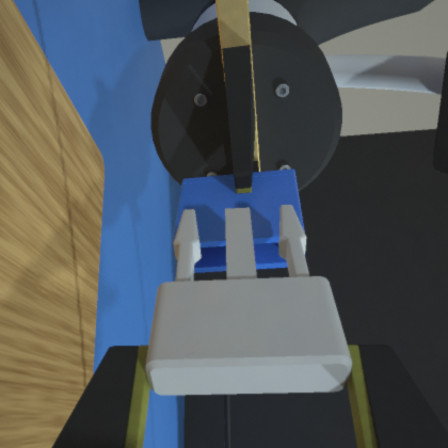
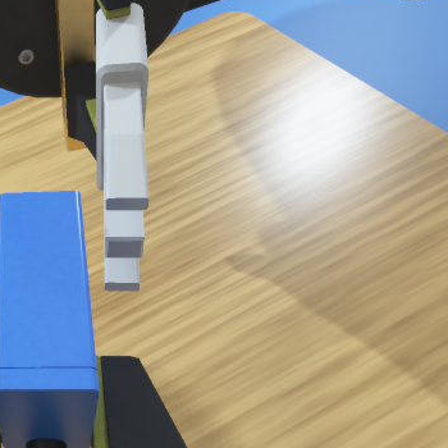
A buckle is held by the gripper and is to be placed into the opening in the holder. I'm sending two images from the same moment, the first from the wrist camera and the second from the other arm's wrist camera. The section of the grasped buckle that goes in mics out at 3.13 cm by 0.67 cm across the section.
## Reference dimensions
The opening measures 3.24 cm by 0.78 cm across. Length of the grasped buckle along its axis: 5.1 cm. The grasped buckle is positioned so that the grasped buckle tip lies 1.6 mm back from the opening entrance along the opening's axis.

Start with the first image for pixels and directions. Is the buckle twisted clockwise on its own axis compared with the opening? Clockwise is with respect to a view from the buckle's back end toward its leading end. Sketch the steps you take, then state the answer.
Across its leading end, its midline runs from (184, 220) to (292, 215)
Matched to the opening, that would run from (184, 223) to (292, 212)
So it's rolled about 4° clockwise
=> yes
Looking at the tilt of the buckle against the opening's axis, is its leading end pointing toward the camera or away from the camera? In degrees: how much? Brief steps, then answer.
Leading end at (237, 218)
50 mm back along its center line: (247, 376)
If it were straight, that would be at (236, 389)
The difference has a component of 12.8 px toward the camera
At about 3.04 px/mm, that's 12.8 / 3.04 = 4.2 mm
Its back end leans asin(4.2 / 50) = 5° that way, so its leading end points away from the camera
=> away, 5°
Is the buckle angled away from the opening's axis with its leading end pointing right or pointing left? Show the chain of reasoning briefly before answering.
Leading end at (237, 218)
50 mm back along its center line: (247, 376)
If it were straight, that would be at (236, 389)
The difference has a component of 11.2 px right
At about 5.66 px/mm, that's 11.2 / 5.66 = 2.0 mm
Its back end leans asin(2.0 / 50) = 2° that way, so its leading end points left
=> left
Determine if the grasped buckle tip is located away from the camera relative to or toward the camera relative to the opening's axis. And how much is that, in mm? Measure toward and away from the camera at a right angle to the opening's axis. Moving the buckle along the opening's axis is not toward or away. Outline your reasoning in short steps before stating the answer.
The first image: leading end at (237, 218), opening at (238, 255)
The second image: leading end at (124, 249), opening at (41, 262)
Let g be the gap along the axis, d the offset away from the first image's camera, and s the offset to the right in the first image
s ≈ -0.4 mm
In the first image it looks -9.8 mm out along the axis: 0.68 g + 0.73 d = -9.8
In the second image it looks 14.8 mm across the axis (right is positive): -1.0 d - 0.1 s = 14.8
Solving: g = 1.4 mm, d = -14.8 mm
=> toward, 14.8 mm
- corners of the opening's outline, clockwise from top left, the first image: (180, 249), (296, 241), (296, 261), (185, 268)
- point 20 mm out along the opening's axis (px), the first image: (238, 309)
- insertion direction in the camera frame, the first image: [0.06, -0.68, 0.73]
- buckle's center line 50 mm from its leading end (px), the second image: (117, 75)
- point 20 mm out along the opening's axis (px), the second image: (39, 184)
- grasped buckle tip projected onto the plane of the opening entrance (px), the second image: (125, 256)
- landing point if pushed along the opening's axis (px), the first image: (237, 214)
